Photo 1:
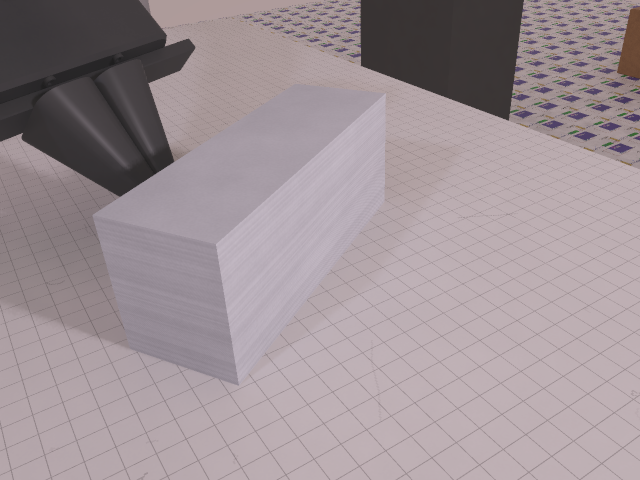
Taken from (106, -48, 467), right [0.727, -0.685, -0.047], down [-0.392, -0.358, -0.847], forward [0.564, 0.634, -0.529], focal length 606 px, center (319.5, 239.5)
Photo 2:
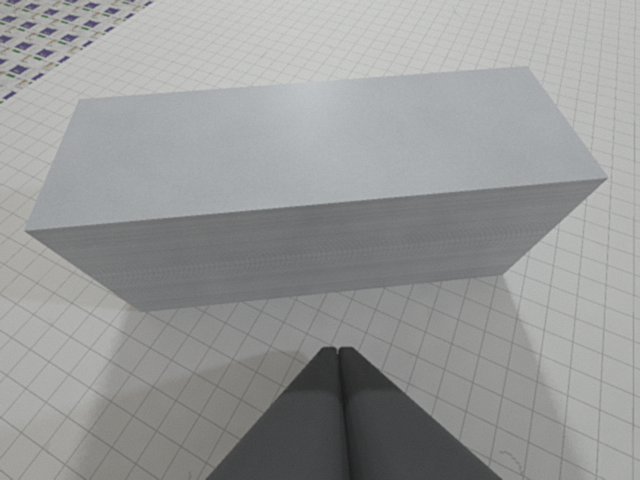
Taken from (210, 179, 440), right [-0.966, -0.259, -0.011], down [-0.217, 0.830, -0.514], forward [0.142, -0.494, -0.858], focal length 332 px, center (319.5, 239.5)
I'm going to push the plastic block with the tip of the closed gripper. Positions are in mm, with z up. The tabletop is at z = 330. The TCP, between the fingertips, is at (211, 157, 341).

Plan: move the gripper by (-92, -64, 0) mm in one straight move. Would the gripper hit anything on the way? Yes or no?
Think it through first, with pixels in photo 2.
Path of the gripper's tip: (337, 353) to (638, 238)
Height above the table: 11 mm to 11 mm
Nothing is in the way.
Answer: No

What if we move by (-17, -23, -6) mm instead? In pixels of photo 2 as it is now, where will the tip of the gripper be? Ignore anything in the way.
(403, 301)

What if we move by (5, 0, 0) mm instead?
(321, 349)

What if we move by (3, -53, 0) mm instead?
(362, 208)
